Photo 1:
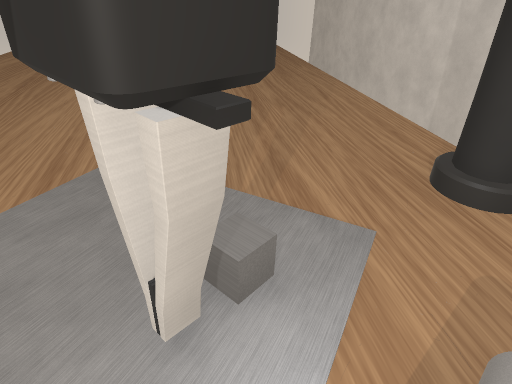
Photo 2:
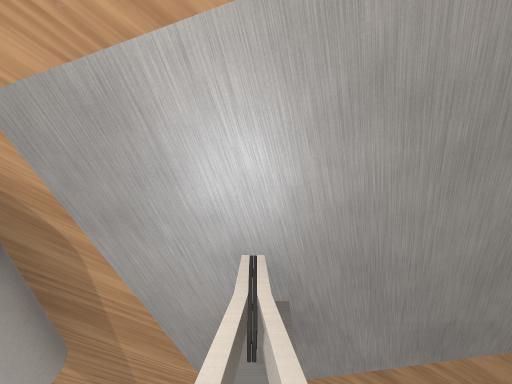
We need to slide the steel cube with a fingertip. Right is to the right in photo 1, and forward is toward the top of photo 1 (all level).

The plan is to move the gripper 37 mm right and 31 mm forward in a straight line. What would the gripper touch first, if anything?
The steel cube
